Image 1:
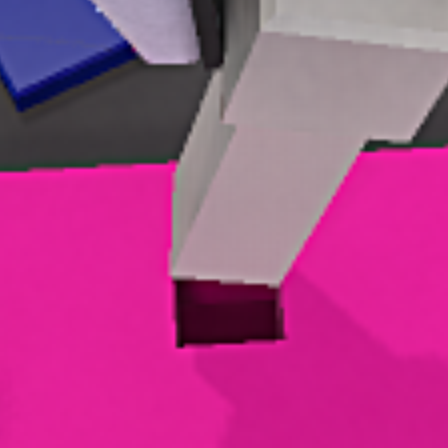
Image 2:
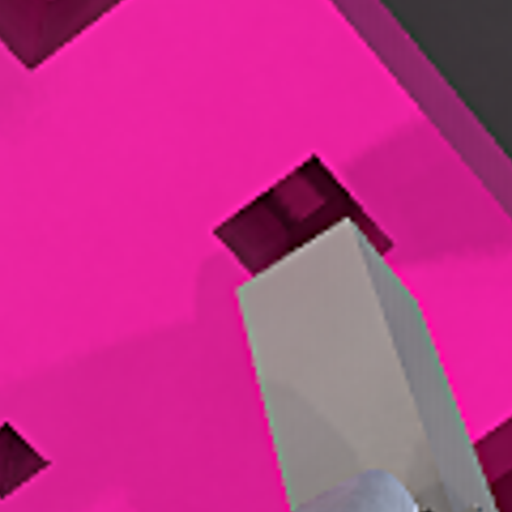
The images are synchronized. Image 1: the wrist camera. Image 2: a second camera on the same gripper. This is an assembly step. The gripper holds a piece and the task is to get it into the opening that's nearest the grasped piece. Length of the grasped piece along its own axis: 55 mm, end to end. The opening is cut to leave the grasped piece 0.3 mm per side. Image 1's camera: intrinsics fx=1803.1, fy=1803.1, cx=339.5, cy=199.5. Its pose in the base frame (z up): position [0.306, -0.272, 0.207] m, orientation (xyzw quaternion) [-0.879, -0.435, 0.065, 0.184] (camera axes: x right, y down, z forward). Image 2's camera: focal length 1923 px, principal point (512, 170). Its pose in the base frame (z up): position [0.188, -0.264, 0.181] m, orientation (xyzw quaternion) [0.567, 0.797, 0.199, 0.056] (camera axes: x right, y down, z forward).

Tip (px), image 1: (226, 230)
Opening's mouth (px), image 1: (227, 292)
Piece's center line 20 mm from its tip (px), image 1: (267, 146)
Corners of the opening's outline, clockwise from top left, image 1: (171, 245), (277, 238), (285, 340), (176, 347)
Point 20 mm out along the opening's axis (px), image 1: (225, 223)
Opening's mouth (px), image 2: (304, 238)
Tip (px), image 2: (328, 295)
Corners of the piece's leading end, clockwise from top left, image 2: (235, 289), (348, 216), (417, 302), (308, 371)
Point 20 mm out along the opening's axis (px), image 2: (313, 343)
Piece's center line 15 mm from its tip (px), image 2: (363, 407)
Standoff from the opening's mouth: 14 mm
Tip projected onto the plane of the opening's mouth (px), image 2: (320, 227)
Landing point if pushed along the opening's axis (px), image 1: (227, 276)

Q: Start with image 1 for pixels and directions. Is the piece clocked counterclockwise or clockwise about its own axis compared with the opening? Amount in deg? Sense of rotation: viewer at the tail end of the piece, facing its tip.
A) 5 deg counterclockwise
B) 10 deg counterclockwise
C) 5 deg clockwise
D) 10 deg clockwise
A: C

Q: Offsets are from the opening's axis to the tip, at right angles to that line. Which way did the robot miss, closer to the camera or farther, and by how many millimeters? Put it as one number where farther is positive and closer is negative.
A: +2 mm

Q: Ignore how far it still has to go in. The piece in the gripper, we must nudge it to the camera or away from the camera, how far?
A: To the camera, 2 mm.

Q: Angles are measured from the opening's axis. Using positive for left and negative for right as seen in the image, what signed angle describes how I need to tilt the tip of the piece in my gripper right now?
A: -11°

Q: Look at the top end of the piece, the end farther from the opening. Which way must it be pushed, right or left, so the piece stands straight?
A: Left

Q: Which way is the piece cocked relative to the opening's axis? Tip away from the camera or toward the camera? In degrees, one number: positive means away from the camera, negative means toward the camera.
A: -1

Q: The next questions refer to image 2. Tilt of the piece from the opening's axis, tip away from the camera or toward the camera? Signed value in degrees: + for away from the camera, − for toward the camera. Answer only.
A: -9

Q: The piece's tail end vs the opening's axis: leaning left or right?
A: Right
